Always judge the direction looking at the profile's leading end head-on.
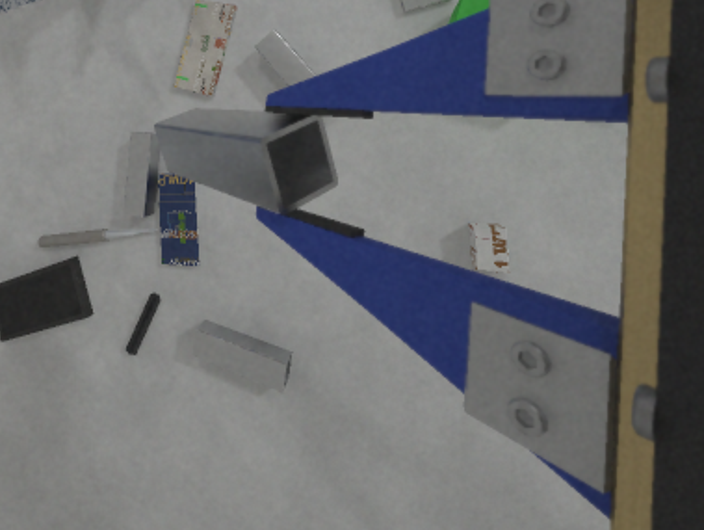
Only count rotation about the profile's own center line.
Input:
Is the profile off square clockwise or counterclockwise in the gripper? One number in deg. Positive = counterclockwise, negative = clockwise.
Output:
-25
